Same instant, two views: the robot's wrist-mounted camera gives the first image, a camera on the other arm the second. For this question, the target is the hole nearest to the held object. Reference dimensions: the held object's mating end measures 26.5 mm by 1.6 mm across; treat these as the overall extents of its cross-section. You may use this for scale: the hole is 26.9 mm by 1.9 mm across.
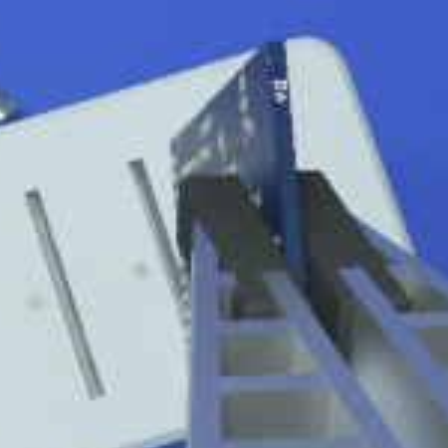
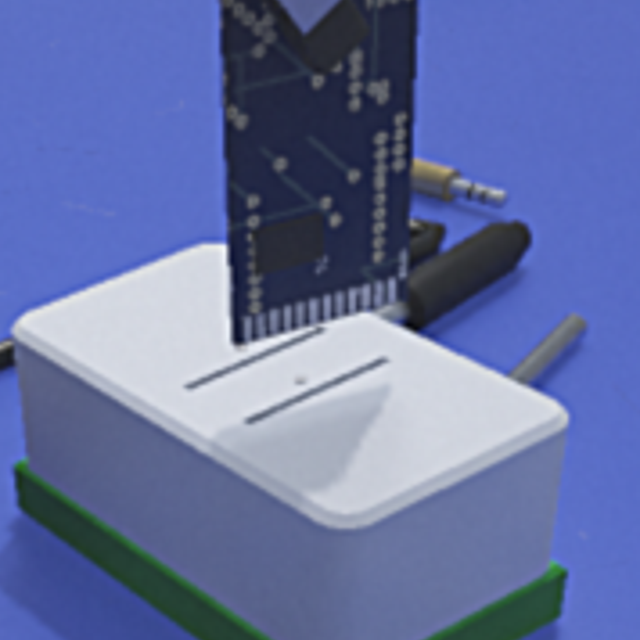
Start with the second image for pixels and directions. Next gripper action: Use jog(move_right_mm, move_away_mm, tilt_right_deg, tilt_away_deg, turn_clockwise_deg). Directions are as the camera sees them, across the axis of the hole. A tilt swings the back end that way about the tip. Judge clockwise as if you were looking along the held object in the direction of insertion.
jog(0.0, 0.0, 1, -1, -14)
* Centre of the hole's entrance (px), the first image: [169, 261]
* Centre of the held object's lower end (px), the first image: [185, 252]
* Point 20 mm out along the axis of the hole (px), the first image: [201, 243]
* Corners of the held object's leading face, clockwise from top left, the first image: [169, 142], [183, 141], [201, 365], [187, 366]
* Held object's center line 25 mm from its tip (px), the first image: [226, 228]
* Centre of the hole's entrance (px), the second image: [317, 390]
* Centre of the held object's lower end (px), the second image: [319, 322]
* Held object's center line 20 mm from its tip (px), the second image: [319, 180]
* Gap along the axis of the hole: 10.4 mm
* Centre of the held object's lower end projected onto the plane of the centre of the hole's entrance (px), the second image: [317, 390]
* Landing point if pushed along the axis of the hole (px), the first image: [169, 261]
